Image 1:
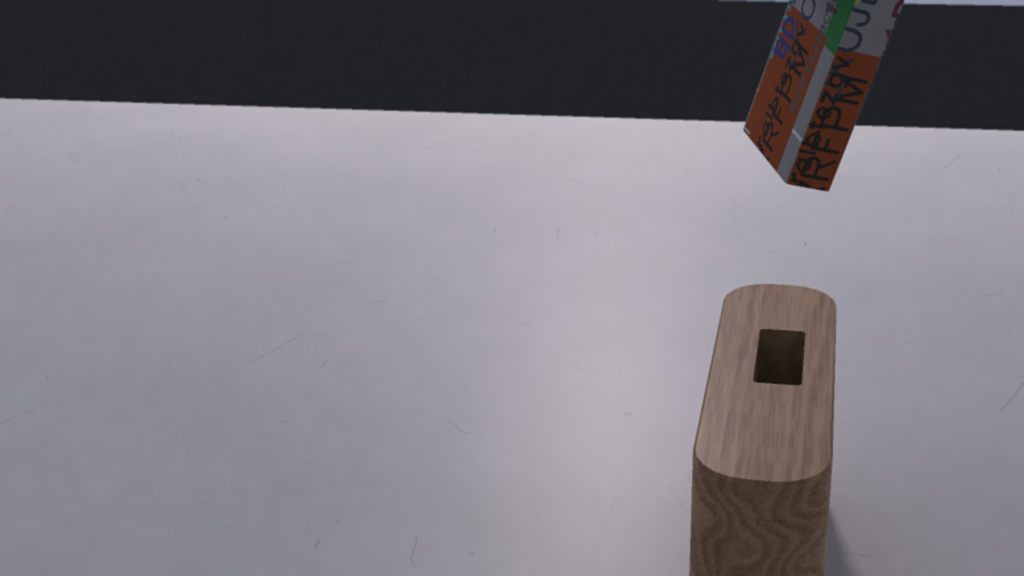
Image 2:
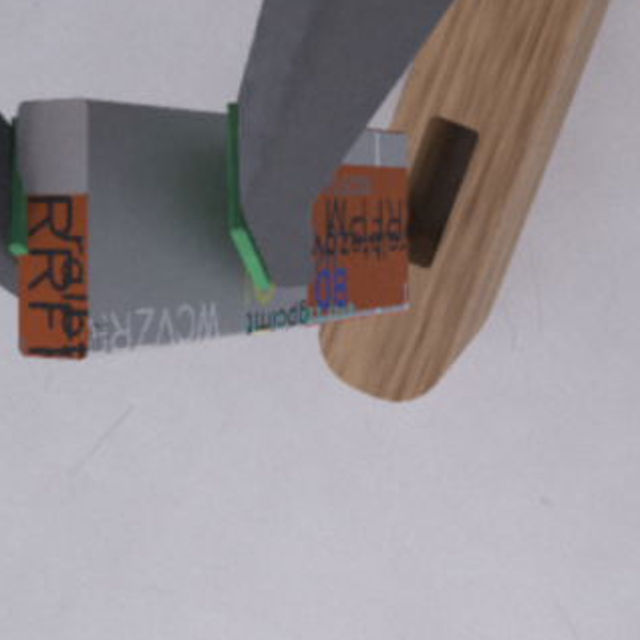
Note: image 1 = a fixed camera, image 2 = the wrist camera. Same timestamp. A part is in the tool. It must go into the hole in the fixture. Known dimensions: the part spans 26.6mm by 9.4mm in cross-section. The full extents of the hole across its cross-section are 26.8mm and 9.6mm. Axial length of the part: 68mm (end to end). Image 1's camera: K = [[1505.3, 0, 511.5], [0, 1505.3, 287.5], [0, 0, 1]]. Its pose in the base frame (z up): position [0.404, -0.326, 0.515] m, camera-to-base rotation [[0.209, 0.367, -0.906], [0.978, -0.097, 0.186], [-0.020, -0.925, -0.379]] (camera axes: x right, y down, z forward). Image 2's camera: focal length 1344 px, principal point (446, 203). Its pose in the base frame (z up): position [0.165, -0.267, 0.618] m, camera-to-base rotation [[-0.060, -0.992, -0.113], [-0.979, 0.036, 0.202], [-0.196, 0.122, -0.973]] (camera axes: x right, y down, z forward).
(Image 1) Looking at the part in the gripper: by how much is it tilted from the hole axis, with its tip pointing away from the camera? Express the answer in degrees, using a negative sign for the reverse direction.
1
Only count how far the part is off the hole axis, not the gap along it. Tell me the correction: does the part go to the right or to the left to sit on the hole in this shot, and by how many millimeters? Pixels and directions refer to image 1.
To the right, 1 millimeter
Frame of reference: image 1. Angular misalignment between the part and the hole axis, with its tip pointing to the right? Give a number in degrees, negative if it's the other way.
-17
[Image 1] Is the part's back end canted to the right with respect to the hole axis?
Yes
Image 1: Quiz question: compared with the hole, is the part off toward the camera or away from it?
Toward it
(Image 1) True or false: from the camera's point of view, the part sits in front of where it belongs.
True
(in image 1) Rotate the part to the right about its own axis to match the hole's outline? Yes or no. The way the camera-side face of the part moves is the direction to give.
No
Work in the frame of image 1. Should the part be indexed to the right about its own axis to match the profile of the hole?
No
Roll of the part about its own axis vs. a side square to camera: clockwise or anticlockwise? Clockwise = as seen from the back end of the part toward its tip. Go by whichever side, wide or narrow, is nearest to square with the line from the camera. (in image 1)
Anticlockwise
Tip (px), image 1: (784, 159)
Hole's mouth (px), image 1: (780, 355)
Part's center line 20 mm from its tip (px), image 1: (820, 64)
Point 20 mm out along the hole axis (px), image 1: (784, 265)
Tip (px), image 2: (379, 222)
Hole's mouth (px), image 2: (430, 192)
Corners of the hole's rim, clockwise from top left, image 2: (431, 112), (481, 132), (429, 271), (381, 251)
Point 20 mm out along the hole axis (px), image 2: (405, 206)
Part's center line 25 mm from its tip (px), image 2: (285, 224)
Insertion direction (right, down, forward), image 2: [0.20, -0.12, 0.97]
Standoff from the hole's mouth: 43 mm
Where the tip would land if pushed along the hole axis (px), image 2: (438, 189)
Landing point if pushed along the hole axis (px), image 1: (774, 357)
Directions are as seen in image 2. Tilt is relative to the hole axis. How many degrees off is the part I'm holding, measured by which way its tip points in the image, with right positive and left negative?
15°
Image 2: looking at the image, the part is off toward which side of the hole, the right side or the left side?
the right side
